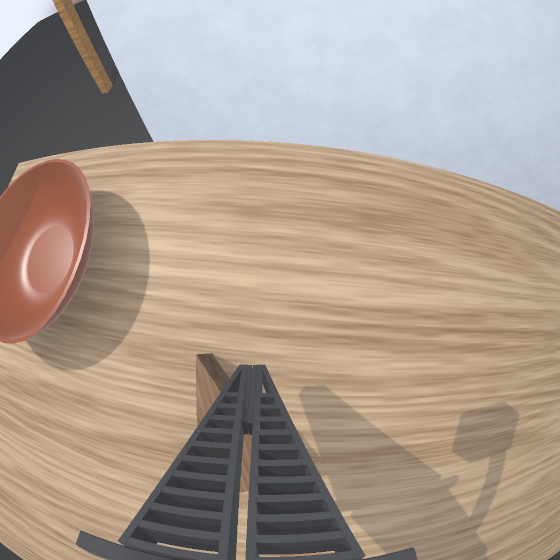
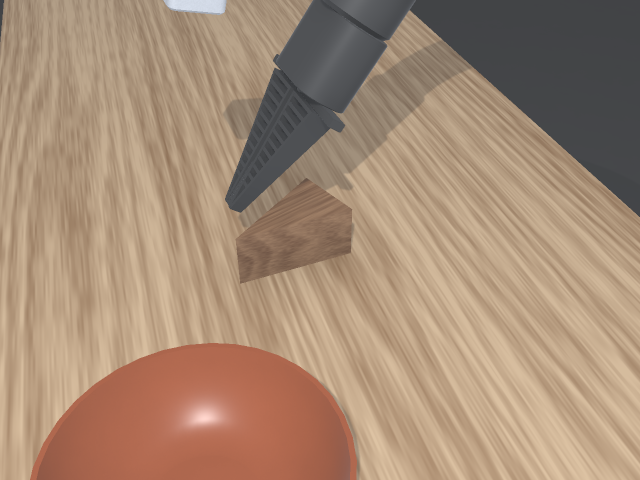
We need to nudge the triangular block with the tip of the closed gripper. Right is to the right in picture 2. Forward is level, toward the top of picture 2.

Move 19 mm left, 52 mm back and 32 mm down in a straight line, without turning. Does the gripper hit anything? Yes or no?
Yes
